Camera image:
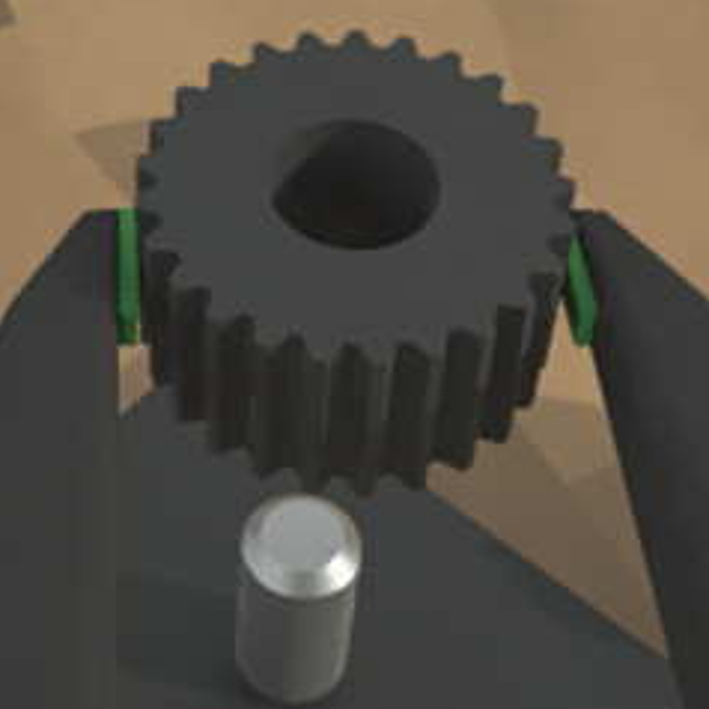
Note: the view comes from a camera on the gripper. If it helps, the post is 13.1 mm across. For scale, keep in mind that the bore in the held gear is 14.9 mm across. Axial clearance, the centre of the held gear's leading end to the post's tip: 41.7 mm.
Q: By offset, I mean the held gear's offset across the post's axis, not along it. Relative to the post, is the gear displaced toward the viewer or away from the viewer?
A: Toward the viewer

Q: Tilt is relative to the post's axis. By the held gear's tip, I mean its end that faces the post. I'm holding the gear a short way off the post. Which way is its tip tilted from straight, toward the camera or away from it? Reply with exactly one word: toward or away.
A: away

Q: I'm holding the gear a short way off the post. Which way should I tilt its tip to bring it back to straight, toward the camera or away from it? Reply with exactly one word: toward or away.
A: toward

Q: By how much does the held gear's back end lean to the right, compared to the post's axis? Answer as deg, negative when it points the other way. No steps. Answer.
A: -1

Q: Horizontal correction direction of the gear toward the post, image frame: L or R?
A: L

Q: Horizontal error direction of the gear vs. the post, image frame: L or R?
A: R
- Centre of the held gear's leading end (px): (342, 320)
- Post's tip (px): (302, 535)
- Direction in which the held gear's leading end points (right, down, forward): [0.03, 0.71, 0.71]
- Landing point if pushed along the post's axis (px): (313, 566)
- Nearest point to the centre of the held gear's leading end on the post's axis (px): (329, 287)
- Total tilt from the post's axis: 3°
